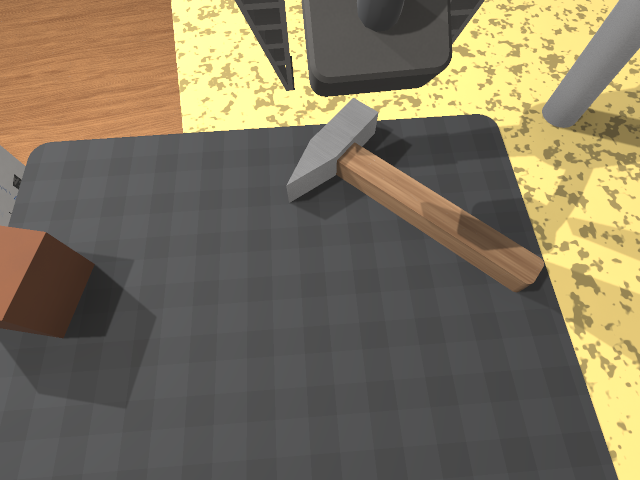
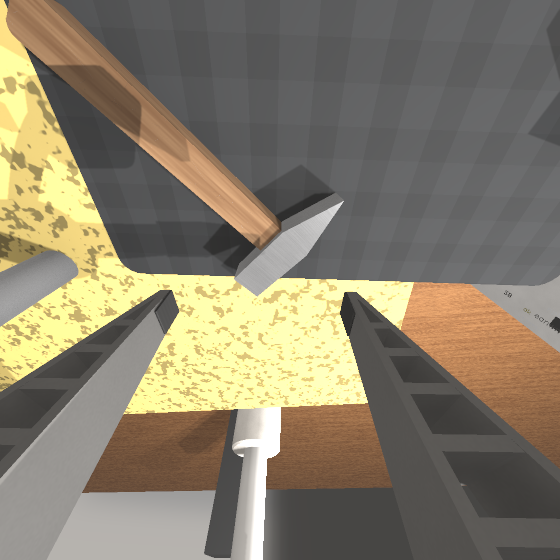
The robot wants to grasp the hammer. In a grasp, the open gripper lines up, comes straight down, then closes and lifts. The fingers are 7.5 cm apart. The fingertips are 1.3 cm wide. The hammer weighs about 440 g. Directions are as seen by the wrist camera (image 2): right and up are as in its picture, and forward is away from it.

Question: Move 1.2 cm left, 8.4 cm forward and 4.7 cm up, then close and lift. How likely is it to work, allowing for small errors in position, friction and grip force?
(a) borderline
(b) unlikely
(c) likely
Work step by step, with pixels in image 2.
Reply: Open fingertips: (211, 236) and (299, 236)
Their height above the table: -0.2 cm
Way in: a finger hits the hammer at (302, 243).
Answer: b

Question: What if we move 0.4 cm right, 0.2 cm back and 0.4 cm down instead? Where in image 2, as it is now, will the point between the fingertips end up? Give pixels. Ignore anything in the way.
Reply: (268, 311)

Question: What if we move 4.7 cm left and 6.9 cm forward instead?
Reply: (207, 292)

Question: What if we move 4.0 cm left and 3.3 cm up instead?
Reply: (170, 229)

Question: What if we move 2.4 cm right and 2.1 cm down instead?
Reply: (312, 347)

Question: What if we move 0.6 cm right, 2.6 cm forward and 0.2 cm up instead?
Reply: (273, 293)

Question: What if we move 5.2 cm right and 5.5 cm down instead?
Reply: (372, 423)

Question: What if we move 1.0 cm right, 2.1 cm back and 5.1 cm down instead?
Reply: (281, 451)

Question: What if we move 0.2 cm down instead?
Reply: (258, 305)
